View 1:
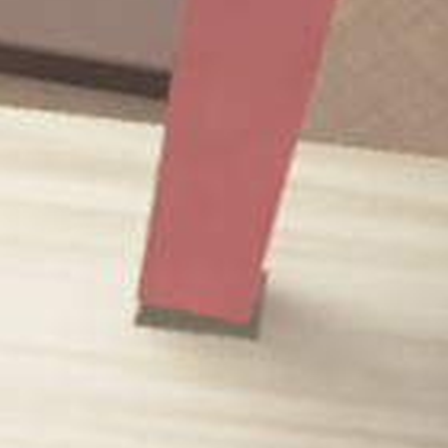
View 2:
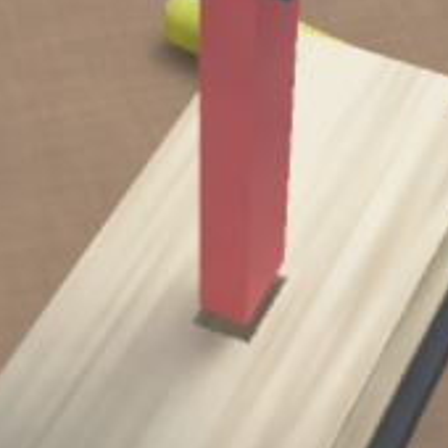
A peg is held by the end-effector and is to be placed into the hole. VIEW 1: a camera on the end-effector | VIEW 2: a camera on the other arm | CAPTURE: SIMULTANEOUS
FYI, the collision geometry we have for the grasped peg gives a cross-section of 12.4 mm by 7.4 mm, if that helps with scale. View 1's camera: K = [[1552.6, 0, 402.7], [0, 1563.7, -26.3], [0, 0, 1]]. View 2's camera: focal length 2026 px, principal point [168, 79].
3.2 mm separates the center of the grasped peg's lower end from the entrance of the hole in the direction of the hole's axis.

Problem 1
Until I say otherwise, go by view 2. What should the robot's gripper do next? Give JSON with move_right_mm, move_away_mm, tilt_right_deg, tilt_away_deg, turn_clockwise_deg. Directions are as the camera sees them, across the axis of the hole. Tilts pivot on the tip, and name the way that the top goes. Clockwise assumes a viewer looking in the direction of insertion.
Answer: {"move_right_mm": -0.1, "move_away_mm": -0.3, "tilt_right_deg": 0, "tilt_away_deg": 8, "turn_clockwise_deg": -2}
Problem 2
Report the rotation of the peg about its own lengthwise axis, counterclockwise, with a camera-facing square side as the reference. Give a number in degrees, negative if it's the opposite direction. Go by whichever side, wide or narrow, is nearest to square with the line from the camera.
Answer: -25
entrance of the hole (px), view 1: [202, 296]
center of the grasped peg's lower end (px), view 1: [198, 281]
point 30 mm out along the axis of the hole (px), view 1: [195, 143]
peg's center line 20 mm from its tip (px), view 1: [221, 177]
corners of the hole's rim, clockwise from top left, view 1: [148, 255], [268, 269], [257, 339], [133, 324]
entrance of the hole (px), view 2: [240, 299]
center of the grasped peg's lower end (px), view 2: [242, 282]
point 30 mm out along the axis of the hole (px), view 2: [246, 149]
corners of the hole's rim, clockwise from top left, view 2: [232, 258], [287, 277], [248, 342], [192, 321]
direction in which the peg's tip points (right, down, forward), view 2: [0.01, 0.64, 0.77]
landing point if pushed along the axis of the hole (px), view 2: [241, 297]
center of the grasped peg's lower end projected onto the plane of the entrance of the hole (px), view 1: [198, 296]
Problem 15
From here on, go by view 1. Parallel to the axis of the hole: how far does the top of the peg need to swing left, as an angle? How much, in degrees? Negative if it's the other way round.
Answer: 8
